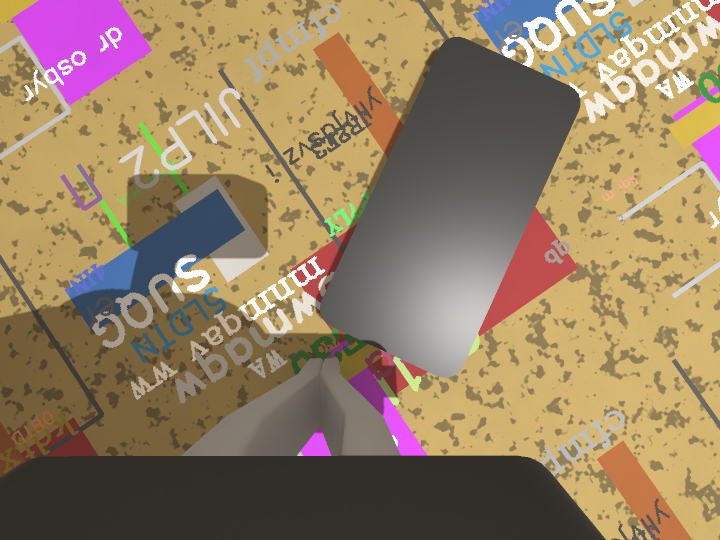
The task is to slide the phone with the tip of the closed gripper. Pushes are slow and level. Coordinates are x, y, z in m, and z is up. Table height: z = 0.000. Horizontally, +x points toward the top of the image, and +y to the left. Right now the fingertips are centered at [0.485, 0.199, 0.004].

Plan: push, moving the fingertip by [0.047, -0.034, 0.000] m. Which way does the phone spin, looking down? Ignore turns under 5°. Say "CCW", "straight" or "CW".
straight

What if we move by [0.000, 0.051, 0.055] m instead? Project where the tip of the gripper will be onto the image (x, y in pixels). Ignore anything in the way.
[110, 448]

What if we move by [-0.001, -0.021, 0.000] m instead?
[372, 385]
